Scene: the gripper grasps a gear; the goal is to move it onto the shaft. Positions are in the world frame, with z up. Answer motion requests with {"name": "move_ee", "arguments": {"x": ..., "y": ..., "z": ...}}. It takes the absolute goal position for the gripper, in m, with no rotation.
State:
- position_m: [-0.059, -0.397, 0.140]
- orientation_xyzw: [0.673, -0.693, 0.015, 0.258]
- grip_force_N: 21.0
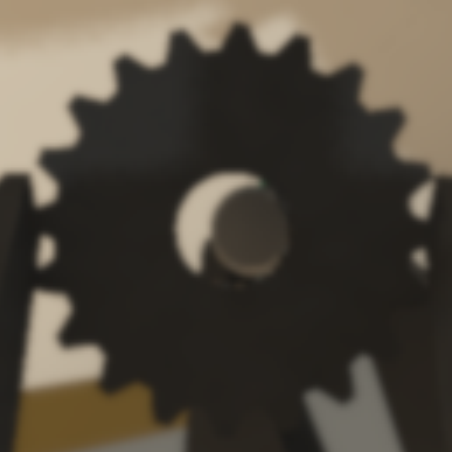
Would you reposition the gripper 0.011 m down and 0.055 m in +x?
{"name": "move_ee", "arguments": {"x": -0.004, "y": -0.397, "z": 0.129}}
